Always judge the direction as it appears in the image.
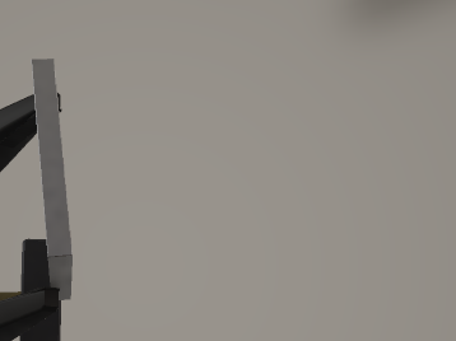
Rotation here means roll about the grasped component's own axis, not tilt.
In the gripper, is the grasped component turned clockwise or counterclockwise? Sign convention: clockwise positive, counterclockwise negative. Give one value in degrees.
-5
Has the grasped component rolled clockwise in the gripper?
no
